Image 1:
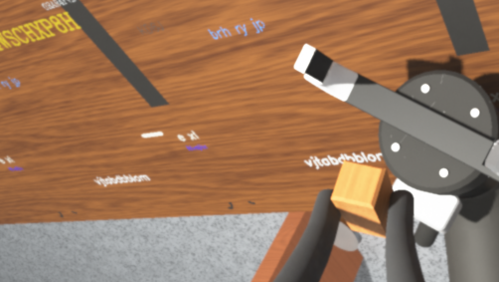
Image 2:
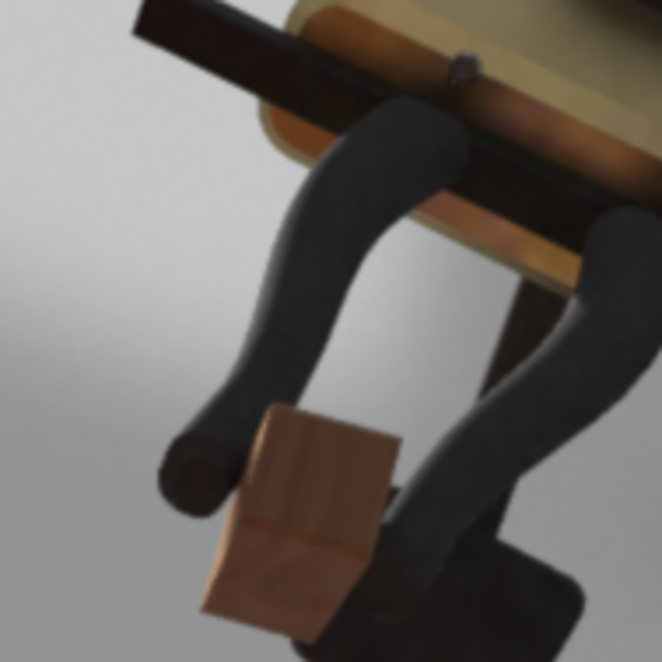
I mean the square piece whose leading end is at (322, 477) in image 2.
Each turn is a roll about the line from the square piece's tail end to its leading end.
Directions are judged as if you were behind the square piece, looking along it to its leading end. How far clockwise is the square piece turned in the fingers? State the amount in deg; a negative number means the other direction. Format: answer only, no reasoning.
14

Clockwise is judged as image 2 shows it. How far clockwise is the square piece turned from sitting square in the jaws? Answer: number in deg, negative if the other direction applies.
-14

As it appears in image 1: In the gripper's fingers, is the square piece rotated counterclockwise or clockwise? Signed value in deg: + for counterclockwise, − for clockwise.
-14
